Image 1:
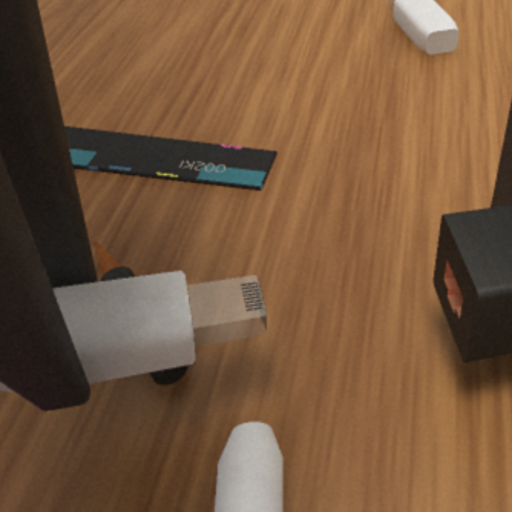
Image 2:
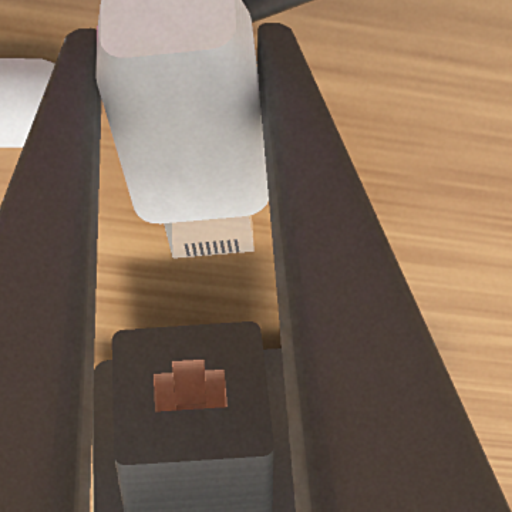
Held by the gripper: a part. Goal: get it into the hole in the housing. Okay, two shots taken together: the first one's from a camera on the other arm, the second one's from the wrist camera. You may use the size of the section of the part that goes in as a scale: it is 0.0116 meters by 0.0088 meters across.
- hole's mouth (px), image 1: x=453, y=288
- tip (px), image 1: x=261, y=304
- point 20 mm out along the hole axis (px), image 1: x=369, y=303
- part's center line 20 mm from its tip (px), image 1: x=164, y=320
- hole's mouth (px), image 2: x=189, y=390
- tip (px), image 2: x=212, y=235
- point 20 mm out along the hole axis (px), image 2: x=185, y=325
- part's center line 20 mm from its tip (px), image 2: x=196, y=158
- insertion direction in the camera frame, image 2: [0.06, 0.68, 0.73]
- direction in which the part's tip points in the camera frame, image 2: [0.14, 0.59, 0.79]
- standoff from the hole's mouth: 43.1 mm
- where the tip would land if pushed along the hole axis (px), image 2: x=218, y=387
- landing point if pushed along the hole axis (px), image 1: x=446, y=273
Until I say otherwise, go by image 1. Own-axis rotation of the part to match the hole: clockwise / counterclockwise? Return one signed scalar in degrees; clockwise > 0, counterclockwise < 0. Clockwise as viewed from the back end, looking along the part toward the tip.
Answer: -2
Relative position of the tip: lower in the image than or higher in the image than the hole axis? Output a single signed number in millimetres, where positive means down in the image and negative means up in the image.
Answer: -3.7
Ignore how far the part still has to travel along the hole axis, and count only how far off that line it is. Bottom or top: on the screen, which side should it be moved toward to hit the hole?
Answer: bottom
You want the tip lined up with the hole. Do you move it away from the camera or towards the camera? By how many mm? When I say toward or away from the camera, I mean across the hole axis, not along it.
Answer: 3.2 mm towards
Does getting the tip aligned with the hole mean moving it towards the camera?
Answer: yes
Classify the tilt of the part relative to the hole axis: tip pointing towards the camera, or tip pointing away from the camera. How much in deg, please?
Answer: 8 degrees away
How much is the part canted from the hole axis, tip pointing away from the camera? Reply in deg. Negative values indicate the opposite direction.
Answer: 8
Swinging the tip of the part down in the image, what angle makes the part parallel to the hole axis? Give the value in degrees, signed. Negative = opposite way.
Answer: 0
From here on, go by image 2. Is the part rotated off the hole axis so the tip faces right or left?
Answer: right
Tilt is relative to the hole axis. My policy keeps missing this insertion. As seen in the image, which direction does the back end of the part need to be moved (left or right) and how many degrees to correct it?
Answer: Right, 5 degrees
